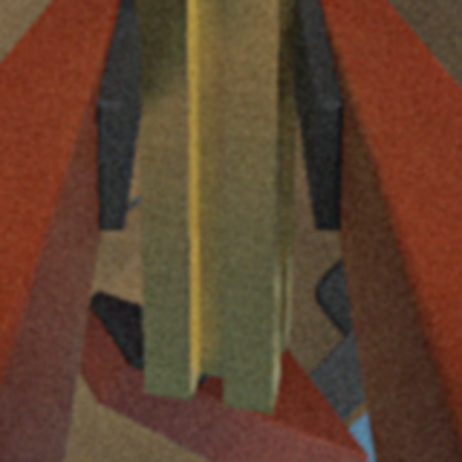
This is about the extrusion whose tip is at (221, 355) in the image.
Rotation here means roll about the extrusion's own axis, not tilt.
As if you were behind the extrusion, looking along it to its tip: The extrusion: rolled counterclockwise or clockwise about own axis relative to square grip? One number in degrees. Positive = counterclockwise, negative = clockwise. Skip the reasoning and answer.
-12
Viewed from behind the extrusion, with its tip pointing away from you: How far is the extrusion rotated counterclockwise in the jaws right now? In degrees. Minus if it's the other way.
-12
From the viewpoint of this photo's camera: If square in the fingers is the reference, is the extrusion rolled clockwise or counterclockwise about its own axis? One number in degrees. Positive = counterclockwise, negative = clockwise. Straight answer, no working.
-12
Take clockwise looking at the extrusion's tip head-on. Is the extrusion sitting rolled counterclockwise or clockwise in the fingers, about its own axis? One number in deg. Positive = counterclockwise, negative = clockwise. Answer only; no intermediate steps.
12
